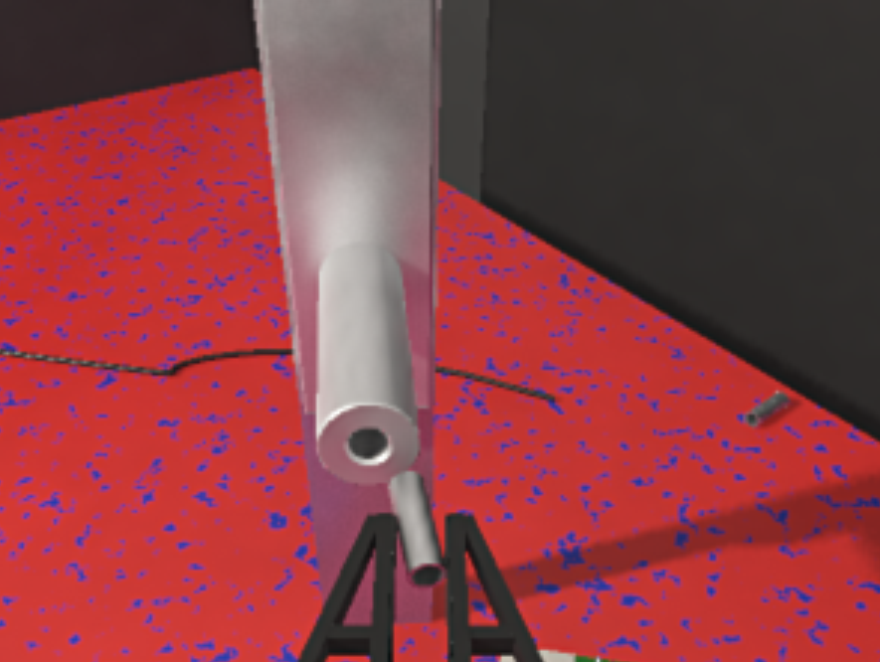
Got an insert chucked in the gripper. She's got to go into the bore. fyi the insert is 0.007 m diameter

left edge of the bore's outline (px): [348, 447]

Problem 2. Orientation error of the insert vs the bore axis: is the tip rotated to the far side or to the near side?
near side

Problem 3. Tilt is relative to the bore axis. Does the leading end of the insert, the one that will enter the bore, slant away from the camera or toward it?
toward
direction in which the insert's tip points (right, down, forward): [-0.16, -0.73, 0.67]
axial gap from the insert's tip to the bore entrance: 3.6 mm
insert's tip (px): [406, 485]
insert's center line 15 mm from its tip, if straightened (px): [412, 541]
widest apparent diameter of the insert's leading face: 37 px
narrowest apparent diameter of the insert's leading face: 27 px
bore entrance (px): [368, 446]
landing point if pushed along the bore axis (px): [405, 473]

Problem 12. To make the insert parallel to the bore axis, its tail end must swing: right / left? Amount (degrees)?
5 degrees left

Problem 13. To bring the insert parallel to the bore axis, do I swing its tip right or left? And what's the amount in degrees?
5 degrees right

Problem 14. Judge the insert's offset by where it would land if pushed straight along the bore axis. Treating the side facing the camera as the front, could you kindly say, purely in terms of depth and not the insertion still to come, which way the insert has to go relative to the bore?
Toward the front

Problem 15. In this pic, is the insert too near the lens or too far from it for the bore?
Too far
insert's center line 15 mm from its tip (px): [419, 543]
